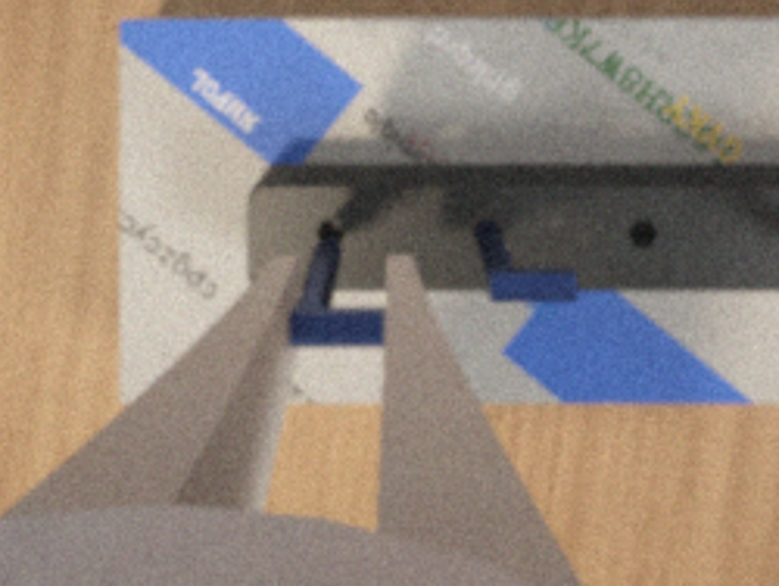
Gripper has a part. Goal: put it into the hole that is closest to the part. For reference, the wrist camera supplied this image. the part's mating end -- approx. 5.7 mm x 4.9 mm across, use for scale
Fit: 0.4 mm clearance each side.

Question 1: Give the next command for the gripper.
It's lined up and straight, so slide it straight in.
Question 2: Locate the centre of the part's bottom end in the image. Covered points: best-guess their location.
(328, 249)
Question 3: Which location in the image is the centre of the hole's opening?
(330, 233)
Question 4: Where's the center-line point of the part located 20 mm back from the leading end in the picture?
(318, 290)
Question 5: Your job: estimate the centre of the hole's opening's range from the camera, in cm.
17.0 cm
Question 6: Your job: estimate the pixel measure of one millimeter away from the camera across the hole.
4.8
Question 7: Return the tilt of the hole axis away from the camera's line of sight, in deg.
19
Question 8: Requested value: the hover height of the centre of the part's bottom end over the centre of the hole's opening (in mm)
9
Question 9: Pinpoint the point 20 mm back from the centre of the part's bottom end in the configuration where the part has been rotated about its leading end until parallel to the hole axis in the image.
(318, 290)
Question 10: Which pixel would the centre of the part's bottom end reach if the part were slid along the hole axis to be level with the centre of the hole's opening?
(332, 234)
